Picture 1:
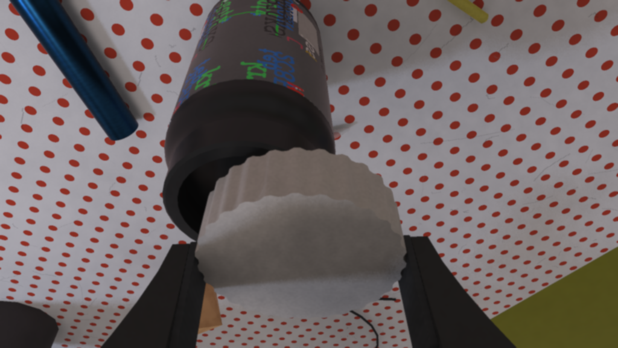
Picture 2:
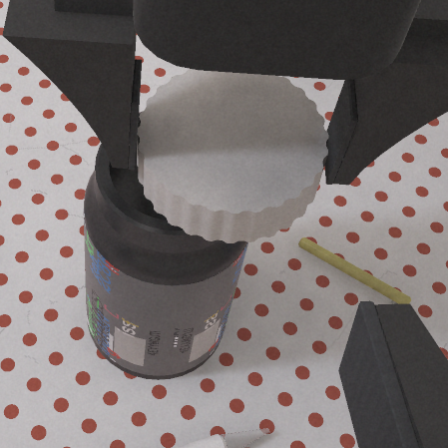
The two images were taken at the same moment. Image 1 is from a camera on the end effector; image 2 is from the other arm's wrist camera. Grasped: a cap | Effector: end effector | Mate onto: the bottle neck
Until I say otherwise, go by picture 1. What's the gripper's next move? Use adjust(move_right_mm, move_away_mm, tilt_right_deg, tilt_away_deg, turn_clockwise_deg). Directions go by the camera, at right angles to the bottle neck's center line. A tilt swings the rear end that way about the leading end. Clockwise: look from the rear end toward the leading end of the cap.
adjust(-14.9, -0.2, 2, 0, 0)
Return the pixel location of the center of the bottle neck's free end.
(246, 207)
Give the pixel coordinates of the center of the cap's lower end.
(302, 221)
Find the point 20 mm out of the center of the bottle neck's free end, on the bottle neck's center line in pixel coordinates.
(240, 270)
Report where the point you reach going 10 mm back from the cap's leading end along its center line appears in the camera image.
(301, 251)
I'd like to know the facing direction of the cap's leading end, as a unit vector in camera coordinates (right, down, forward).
[0.01, -0.68, 0.74]
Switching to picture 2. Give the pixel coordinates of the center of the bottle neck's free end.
(173, 166)
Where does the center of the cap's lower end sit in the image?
(227, 165)
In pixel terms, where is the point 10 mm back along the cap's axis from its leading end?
(230, 143)
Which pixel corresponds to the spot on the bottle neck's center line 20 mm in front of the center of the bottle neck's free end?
(178, 122)
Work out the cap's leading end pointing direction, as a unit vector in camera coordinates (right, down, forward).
[0.03, 0.58, 0.82]
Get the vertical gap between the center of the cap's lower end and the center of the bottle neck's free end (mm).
4.2 mm
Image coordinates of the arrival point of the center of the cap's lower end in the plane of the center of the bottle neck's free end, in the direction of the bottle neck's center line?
(225, 174)
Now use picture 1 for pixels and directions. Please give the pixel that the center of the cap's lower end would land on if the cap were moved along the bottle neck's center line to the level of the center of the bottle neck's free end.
(301, 209)
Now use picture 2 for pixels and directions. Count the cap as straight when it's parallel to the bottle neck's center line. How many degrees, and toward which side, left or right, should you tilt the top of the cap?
2 degrees, right
